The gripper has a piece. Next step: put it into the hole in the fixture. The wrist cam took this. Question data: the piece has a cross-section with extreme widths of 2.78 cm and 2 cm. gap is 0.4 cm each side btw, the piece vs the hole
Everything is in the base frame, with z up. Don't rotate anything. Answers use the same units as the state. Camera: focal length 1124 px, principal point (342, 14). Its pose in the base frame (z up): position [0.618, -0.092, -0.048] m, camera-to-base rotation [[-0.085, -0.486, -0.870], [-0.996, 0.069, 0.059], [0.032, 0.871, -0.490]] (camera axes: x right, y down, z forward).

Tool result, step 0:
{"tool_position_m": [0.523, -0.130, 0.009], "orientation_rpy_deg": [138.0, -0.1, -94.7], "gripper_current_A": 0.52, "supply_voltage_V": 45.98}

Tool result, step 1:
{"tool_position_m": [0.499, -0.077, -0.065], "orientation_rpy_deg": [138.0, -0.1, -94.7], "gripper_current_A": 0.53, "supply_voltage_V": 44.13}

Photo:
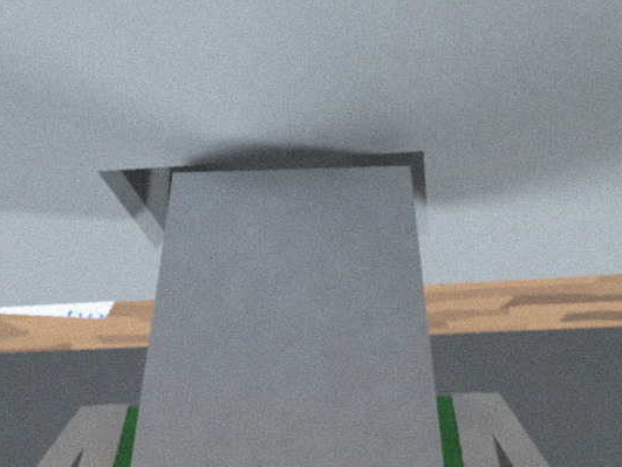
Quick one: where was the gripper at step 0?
[0.523, -0.130, 0.009]
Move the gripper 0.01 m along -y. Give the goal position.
[0.499, -0.087, -0.065]
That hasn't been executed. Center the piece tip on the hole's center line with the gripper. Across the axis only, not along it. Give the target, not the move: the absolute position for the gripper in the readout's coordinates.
[0.492, -0.074, -0.065]
